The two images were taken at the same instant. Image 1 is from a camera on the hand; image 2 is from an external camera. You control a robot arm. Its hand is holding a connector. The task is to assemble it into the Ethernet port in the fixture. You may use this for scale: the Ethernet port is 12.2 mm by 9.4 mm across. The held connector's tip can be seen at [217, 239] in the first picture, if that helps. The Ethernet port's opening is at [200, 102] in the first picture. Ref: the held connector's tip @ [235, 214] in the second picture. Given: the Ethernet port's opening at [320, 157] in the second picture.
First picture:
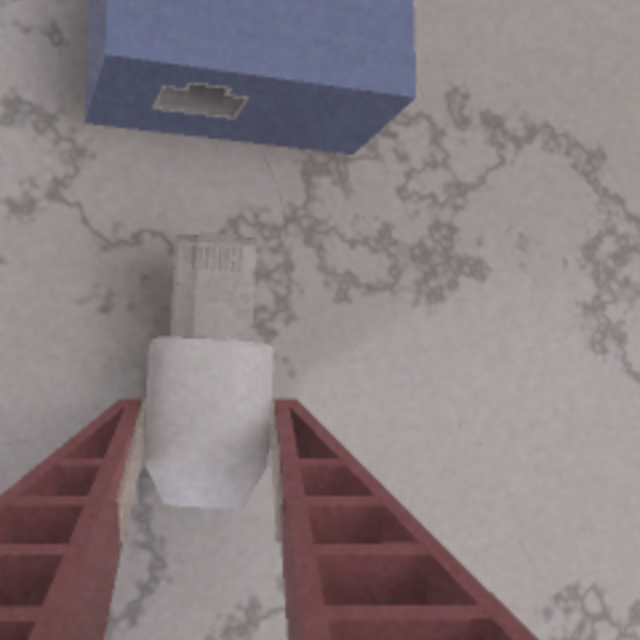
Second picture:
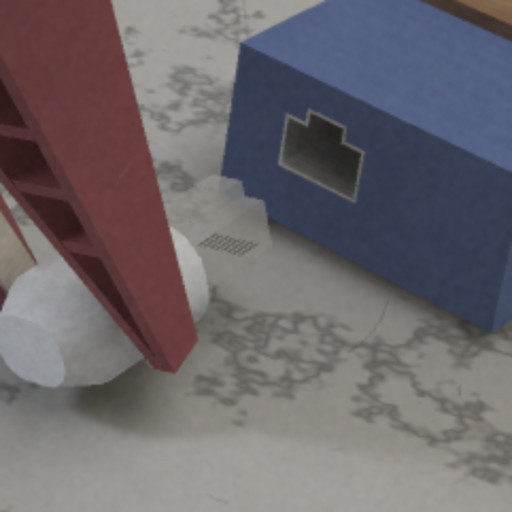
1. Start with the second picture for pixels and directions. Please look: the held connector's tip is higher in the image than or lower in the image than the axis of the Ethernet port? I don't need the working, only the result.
Lower
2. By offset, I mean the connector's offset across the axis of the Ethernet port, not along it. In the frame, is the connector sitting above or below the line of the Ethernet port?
Below
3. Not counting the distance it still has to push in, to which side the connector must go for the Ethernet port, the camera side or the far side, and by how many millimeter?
To the far side, 2 mm.
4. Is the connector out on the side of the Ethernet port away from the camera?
No
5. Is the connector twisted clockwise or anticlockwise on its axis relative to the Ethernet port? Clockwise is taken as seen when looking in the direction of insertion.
Anticlockwise
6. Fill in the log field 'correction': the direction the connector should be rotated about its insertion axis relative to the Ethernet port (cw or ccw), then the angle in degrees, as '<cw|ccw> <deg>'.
cw 16
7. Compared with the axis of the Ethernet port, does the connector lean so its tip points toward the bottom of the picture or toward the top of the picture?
Up
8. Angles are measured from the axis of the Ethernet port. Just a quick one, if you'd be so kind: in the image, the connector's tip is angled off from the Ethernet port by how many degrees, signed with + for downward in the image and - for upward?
-4°
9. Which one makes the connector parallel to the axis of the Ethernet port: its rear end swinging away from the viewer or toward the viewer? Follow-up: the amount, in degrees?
6 degrees toward
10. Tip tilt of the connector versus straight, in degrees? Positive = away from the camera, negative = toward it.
-6°
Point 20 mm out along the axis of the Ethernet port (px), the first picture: [199, 232]
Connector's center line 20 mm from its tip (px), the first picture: [210, 376]
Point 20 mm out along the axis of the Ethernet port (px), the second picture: [225, 209]
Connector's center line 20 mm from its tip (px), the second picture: [130, 283]
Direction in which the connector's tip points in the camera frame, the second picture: [0.75, -0.47, 0.48]
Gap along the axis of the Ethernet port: 21 mm
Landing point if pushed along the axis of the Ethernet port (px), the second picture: [336, 159]
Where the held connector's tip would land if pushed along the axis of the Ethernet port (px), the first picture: [217, 102]
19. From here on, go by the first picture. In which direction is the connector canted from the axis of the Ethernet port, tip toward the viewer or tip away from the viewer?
Toward
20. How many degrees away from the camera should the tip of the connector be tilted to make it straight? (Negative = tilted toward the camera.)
7°
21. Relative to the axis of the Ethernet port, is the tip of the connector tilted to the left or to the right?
Right
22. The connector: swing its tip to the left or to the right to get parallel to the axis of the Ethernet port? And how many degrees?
3 degrees left
